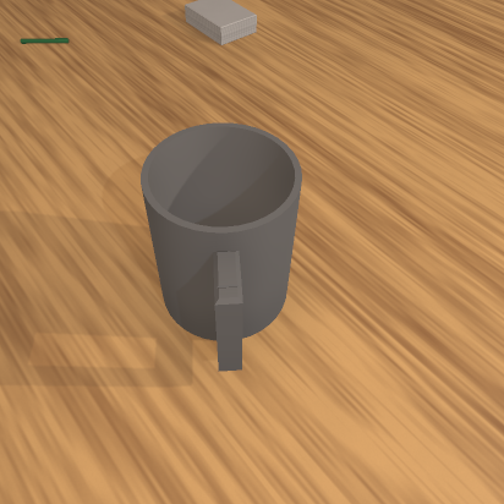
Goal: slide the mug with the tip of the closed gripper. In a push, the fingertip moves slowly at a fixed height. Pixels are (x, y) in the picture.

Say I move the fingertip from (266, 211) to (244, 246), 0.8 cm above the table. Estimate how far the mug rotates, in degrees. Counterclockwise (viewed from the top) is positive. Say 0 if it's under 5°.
0
